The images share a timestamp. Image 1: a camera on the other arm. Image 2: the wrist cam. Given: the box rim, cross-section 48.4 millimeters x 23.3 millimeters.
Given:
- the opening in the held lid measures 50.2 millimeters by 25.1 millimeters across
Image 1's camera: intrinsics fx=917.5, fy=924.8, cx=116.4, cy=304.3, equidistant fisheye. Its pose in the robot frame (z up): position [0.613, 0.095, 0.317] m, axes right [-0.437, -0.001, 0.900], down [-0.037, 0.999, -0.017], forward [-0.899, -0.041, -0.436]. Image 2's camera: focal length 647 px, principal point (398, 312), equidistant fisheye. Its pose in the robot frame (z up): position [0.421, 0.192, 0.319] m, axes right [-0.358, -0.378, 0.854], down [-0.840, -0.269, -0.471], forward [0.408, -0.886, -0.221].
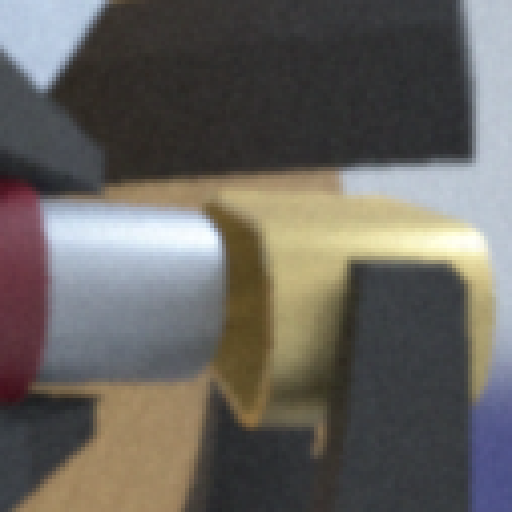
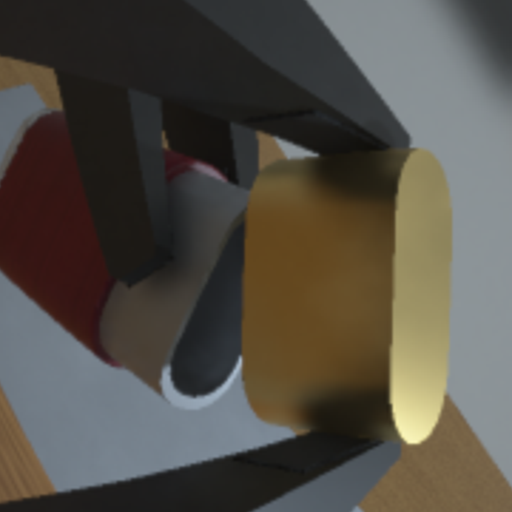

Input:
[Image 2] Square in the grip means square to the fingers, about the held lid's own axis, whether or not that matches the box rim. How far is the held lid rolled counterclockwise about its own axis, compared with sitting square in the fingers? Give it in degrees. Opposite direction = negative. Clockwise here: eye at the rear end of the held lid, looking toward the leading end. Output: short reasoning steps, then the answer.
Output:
Across its leading end, its midline runs from (281, 423) to (290, 162)
Square in the fingers, that would run from (281, 423) to (290, 162)
So it's rolled about 0°
Final answer: 0
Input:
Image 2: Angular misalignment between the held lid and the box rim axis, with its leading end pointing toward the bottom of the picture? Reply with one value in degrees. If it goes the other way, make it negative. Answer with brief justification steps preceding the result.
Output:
Leading end at (284, 292)
30 mm back along its center line: (423, 296)
If it were straight, that would be at (405, 354)
The difference has a component of 60.5 px toward the top of the picture
At about 5.56 px/mm, that's 60.5 / 5.56 = 10.9 mm
Its rear end leans asin(10.9 / 30) = 21° that way, so its leading end points toward the bottom of the picture
Final answer: 21
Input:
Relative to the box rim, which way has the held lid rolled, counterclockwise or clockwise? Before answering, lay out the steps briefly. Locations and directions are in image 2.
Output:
Across its leading end, its midline runs from (281, 423) to (290, 162)
Matched to the box rim, that would run from (264, 424) to (305, 171)
So it's rolled about 13° counterclockwise
Final answer: Counterclockwise
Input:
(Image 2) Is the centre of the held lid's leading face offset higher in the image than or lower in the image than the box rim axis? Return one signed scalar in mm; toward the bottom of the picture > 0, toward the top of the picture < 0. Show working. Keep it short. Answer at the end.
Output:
Leading end at (284, 292), box rim at (231, 307)
Gap along the axis ≈ 10.9 mm
Pushed straight on, it lands at (248, 273)
Its miss has a component of 37.7 px toward the top of the picture
Scale that way ≈ 4.74 px/mm
Offset = 37.7 / 4.74 = 8.0 mm
Final answer: -8.0
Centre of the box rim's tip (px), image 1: (135, 296)
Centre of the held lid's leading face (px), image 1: (225, 297)
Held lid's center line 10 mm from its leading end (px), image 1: (290, 297)
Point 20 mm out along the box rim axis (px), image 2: (299, 346)
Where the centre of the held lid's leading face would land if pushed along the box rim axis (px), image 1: (161, 295)
